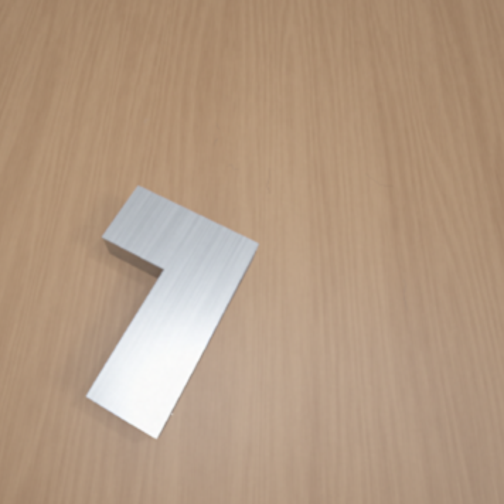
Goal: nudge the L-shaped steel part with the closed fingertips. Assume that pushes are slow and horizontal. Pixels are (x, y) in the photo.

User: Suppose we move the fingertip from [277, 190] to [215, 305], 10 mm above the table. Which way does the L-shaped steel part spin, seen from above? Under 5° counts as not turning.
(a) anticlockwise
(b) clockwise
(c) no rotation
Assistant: b
